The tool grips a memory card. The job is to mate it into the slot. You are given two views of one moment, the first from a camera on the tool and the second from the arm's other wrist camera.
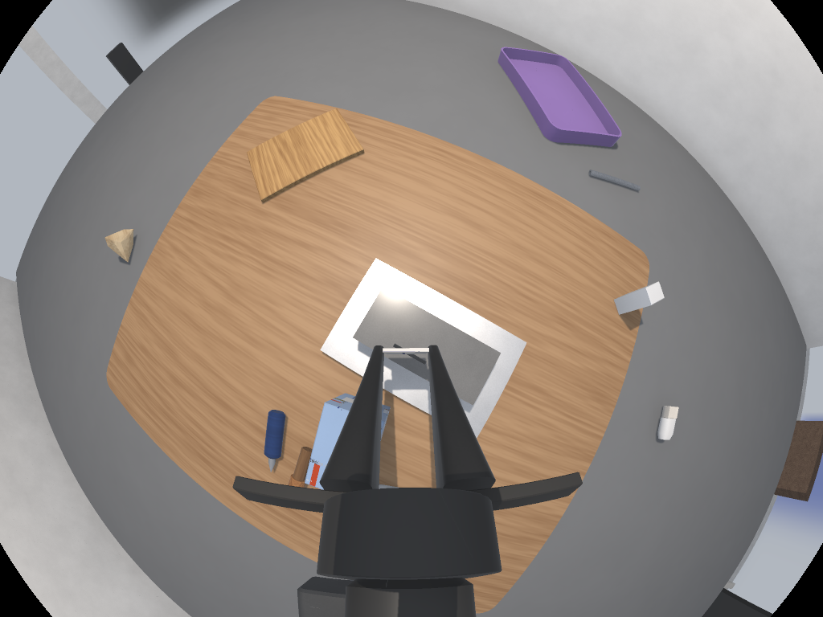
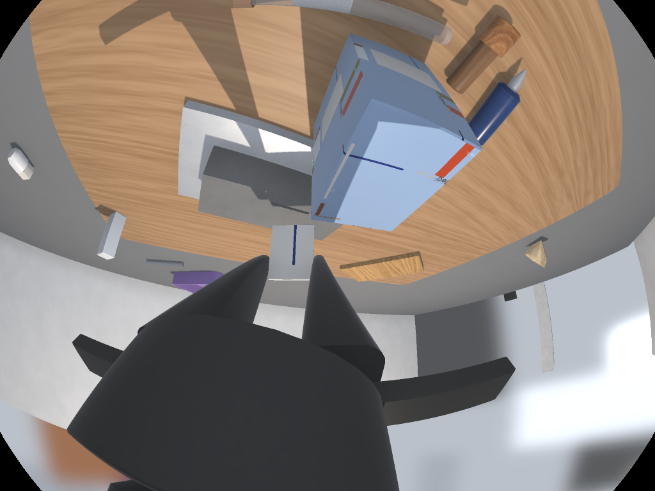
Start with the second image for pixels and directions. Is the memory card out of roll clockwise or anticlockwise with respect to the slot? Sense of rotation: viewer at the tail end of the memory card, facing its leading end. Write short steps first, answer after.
Across its leading end, its midline runs from (273, 225) to (314, 225)
Matched to the slot, that would run from (273, 220) to (311, 230)
So it's rolled about 30° anticlockwise
=> anticlockwise
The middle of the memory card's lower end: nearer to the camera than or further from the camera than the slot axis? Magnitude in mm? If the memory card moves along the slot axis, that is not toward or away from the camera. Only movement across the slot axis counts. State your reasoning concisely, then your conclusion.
Leading end at (293, 225), slot at (290, 208)
Gap along the axis ≈ 11.4 mm
Pushed straight in, it lands at (294, 208)
Its miss has a component of 0.2 px further from the camera
Scale that way ≈ 0.9 px/mm
Offset = 0.2 / 0.9 = 0.2 mm
=> 0.2 mm further
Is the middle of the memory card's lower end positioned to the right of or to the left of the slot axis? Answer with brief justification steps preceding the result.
Leading end at (293, 225), slot at (290, 208)
Gap along the axis ≈ 11.4 mm
Pushed straight in, it lands at (294, 208)
Its miss has a component of 4.0 px to the right
Scale that way ≈ 1.67 px/mm
Offset = 4.0 / 1.67 = 2.4 mm
=> right
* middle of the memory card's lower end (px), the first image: (406, 352)
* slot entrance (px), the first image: (409, 354)
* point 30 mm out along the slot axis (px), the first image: (410, 352)
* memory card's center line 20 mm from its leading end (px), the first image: (406, 351)
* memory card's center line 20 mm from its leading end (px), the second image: (291, 258)
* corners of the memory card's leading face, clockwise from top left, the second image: (272, 225), (314, 224), (314, 226), (273, 226)
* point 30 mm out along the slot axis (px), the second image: (287, 255)
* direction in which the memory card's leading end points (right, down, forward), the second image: [-0.01, -0.92, 0.40]
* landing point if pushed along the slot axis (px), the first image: (406, 353)
